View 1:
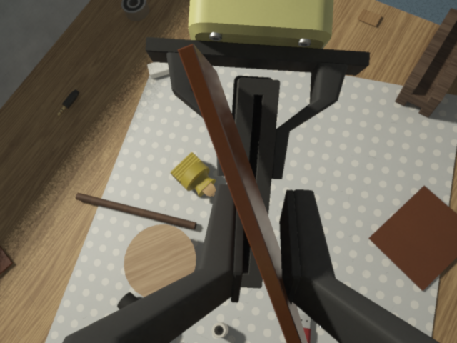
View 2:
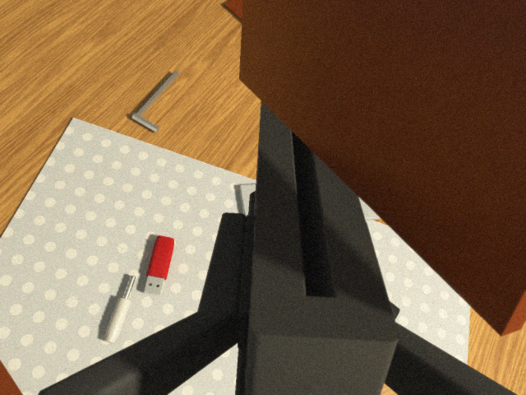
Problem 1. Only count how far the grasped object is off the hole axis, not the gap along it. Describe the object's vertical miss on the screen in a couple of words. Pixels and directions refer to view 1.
Too far up
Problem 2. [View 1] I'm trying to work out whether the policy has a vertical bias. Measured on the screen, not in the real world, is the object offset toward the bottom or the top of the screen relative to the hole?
Top
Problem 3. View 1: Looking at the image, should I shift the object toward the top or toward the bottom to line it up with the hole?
Shift it toward the bottom of the image.
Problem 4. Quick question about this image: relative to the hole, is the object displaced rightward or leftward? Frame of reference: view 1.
It's displaced leftward.
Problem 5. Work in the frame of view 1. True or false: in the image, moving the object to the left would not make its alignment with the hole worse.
False
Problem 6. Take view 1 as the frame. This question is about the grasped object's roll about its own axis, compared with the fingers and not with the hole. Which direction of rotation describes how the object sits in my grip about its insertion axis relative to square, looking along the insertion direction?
Counterclockwise
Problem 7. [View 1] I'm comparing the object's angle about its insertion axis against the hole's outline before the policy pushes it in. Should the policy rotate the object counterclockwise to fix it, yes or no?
No.
